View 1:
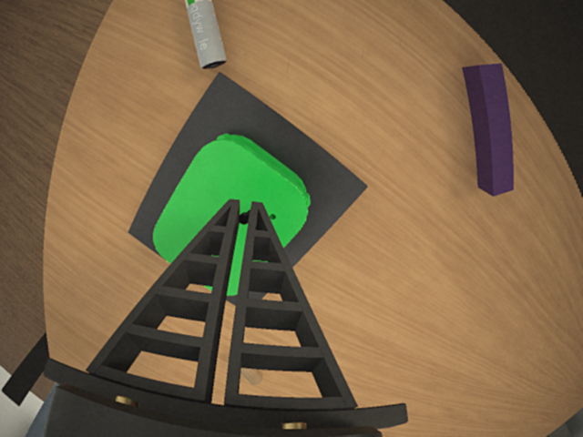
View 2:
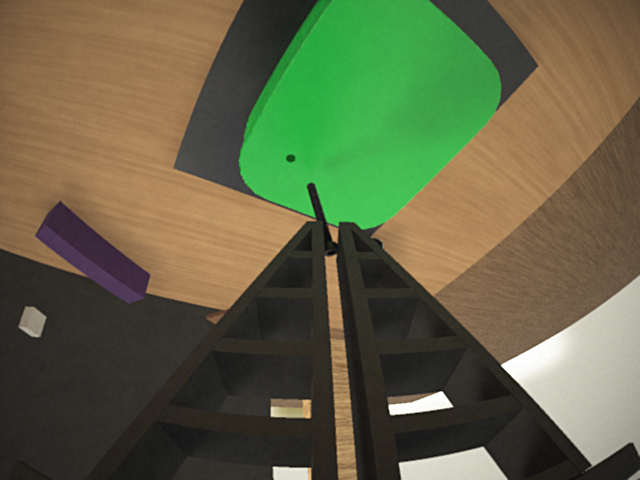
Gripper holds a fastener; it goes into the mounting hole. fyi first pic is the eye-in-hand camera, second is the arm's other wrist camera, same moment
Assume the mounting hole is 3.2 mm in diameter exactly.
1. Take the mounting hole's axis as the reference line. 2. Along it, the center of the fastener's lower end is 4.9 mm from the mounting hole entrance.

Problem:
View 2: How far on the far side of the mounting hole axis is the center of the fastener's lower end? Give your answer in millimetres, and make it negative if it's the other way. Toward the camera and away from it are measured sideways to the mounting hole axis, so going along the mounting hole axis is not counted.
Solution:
7.8

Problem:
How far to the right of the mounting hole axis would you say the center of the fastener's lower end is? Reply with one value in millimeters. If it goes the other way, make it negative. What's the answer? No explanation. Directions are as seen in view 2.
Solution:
5.8

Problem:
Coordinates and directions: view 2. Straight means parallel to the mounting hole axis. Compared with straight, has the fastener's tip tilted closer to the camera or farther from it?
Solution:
Closer to the camera.

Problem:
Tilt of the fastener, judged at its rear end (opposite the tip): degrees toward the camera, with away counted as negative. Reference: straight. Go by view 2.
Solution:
-7°

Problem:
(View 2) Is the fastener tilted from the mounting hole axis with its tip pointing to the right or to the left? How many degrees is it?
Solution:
Left, 8 degrees

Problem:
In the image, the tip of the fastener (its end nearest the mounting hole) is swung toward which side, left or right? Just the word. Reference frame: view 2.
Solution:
left
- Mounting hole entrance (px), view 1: (272, 216)
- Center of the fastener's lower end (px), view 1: (260, 204)
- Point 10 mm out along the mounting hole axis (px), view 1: (270, 225)
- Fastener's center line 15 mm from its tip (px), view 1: (251, 212)
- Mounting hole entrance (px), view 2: (290, 158)
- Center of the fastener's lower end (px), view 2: (310, 185)
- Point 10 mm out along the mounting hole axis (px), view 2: (291, 177)
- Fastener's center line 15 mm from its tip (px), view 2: (321, 221)
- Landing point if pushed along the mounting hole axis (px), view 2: (309, 176)
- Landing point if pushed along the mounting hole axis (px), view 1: (262, 201)

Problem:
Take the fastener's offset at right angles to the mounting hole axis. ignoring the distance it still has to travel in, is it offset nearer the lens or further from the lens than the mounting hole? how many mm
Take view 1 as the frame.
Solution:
nearer the lens, 6.5 mm

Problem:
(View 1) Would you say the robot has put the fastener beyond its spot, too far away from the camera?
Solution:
No
